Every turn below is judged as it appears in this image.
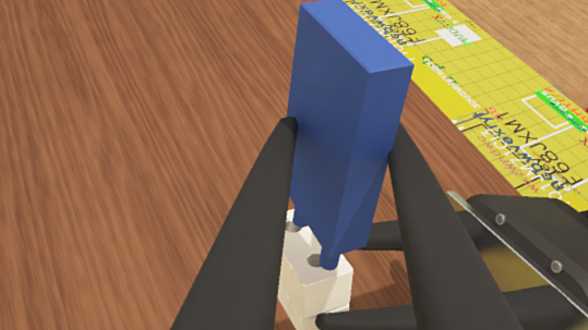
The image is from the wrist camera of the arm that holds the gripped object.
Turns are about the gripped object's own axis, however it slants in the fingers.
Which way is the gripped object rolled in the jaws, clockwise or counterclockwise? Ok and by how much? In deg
Counterclockwise, 29°

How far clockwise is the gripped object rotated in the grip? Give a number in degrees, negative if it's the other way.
-29
